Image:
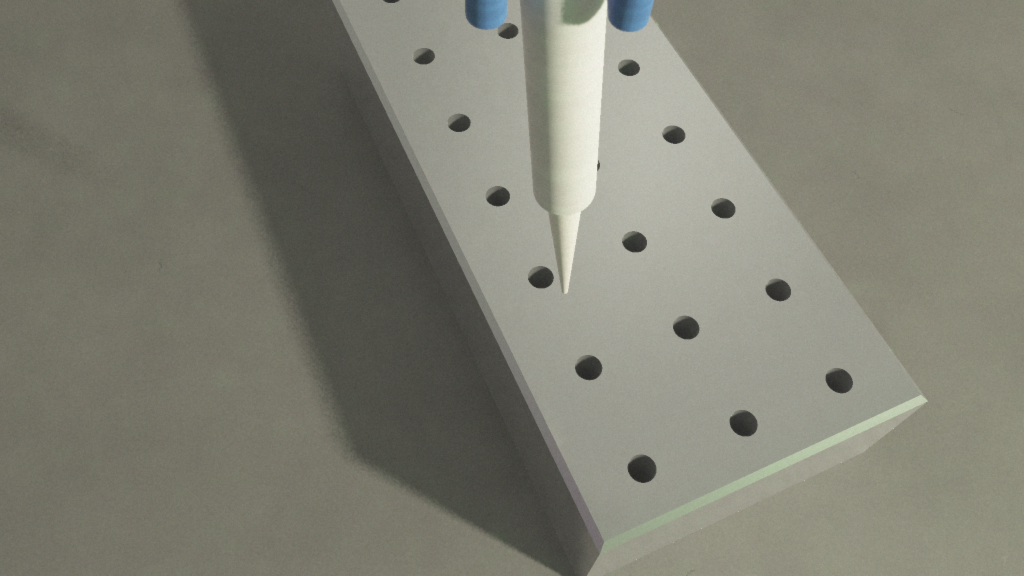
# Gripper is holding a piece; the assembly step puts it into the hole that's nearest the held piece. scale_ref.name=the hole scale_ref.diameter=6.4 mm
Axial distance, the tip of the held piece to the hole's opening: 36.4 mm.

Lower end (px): (564, 291)
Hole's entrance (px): (588, 367)
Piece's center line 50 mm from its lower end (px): (564, 148)
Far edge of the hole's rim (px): (591, 355)
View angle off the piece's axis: 24°
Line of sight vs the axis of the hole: 24°
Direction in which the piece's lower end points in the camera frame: [0.06, 0.41, 0.91]
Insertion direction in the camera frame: [-0.03, 0.48, 0.88]
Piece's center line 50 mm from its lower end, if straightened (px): (595, 124)
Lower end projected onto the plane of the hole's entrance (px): (550, 365)

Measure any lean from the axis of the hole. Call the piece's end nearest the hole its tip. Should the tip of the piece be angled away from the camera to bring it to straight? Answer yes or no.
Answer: no

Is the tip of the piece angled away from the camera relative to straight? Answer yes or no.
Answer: yes

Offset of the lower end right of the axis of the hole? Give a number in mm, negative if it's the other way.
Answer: -8.6

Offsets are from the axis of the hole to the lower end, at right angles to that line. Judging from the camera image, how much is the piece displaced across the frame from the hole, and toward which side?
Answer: 8.6 mm toward the left

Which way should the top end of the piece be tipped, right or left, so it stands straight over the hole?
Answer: It should be tipped right.

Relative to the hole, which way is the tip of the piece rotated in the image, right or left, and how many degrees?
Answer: Right, 4 degrees
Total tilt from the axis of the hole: 7°
